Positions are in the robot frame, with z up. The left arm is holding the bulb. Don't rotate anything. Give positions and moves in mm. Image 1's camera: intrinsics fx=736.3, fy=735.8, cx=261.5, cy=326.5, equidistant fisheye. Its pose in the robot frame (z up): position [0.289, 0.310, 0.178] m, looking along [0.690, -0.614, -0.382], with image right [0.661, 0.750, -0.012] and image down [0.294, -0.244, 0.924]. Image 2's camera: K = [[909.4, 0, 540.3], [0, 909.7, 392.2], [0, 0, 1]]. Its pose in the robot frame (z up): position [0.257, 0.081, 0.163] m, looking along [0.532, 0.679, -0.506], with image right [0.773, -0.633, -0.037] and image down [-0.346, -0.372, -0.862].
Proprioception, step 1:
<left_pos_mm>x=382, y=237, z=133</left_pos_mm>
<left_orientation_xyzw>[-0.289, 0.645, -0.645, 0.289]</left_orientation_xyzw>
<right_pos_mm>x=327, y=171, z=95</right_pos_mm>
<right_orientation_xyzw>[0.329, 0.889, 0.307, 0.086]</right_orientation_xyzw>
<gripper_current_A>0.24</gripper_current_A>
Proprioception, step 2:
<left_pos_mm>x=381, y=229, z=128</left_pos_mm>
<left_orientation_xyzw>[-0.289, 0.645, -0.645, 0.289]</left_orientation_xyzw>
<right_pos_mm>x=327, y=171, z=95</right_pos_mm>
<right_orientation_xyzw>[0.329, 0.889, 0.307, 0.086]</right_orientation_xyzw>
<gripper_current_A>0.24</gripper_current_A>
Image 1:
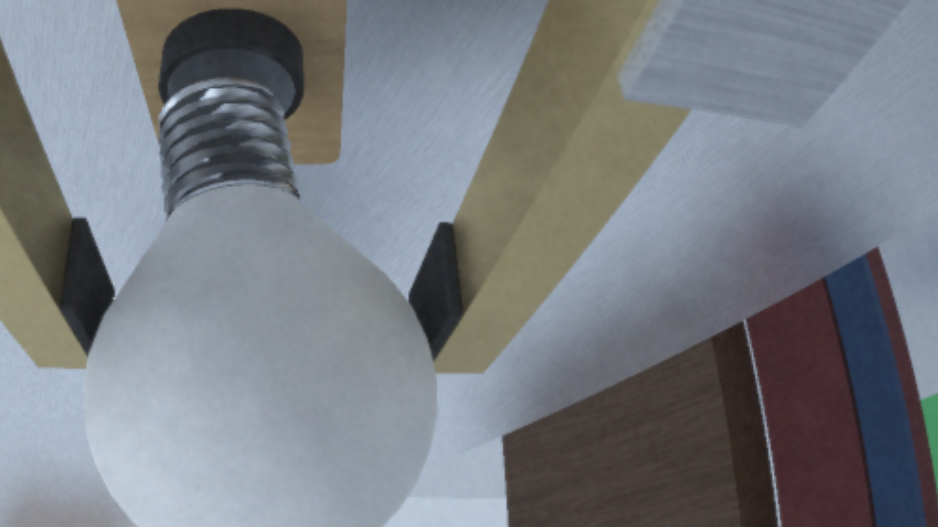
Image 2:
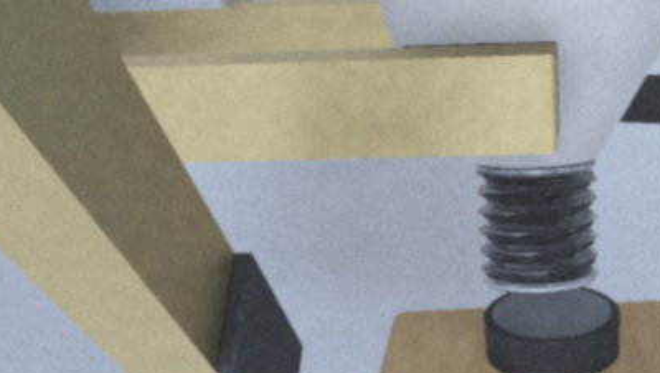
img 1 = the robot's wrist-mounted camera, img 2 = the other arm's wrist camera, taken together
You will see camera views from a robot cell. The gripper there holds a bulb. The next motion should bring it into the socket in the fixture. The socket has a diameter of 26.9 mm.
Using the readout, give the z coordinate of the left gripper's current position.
128
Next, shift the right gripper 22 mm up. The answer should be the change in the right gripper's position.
x=0, y=0, z=22
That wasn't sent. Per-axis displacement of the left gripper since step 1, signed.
x=-1, y=-8, z=-5
